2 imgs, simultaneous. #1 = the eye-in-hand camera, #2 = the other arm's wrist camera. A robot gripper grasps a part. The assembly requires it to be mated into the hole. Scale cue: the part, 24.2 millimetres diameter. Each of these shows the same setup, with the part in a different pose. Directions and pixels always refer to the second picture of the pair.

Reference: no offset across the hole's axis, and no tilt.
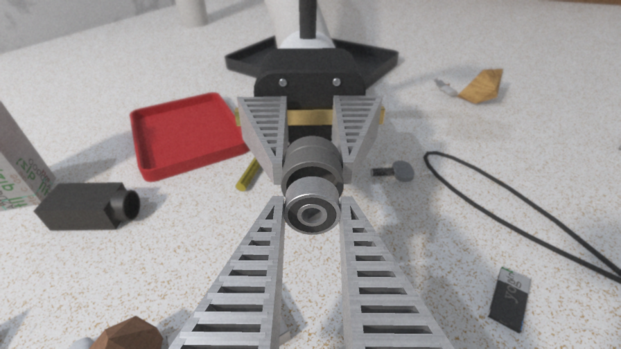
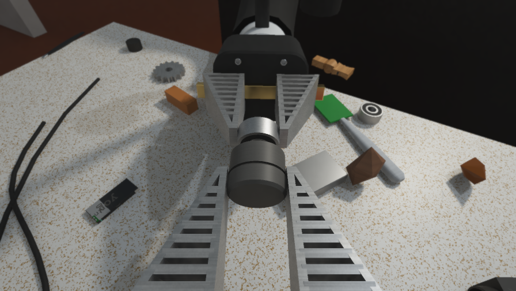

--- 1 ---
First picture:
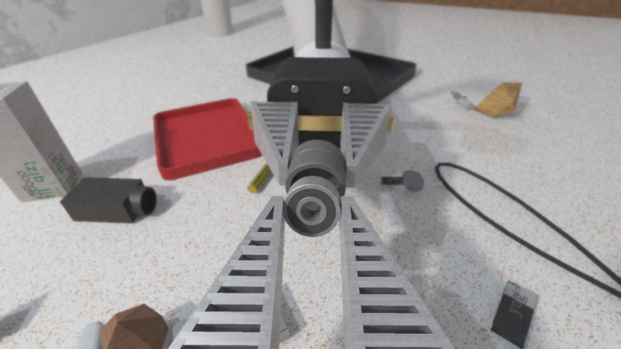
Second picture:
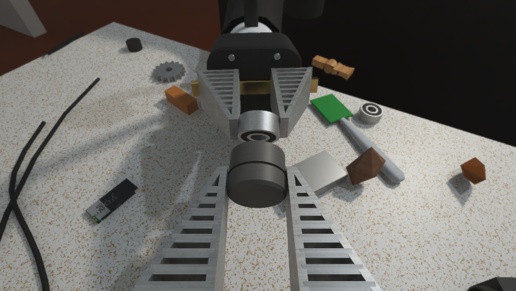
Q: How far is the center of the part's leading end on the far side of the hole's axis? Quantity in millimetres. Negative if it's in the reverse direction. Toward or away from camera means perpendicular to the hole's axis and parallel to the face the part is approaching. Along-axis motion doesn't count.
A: -2.0

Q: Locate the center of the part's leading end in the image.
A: (258, 137)

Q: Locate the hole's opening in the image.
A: (257, 156)

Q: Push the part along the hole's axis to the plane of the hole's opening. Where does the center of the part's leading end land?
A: (257, 154)

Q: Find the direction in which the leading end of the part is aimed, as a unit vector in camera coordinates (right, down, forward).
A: [-0.04, 0.94, -0.34]

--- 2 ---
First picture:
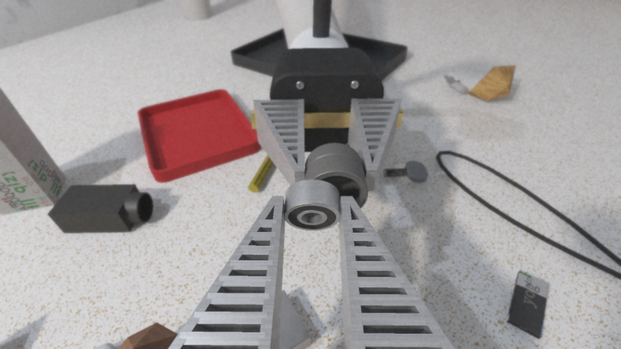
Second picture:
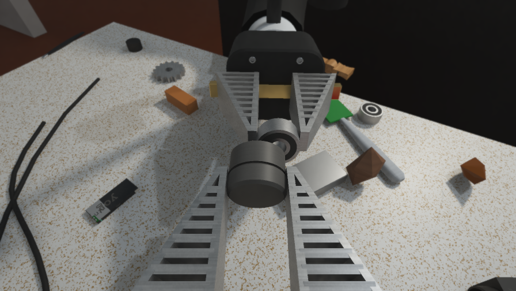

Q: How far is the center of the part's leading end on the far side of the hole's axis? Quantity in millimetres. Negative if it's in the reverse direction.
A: -3.4

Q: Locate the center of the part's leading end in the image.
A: (278, 148)

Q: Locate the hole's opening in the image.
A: (257, 156)

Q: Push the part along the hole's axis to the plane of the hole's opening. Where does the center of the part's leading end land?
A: (278, 153)

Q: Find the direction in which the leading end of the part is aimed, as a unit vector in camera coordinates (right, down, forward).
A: [-0.03, 0.61, -0.79]
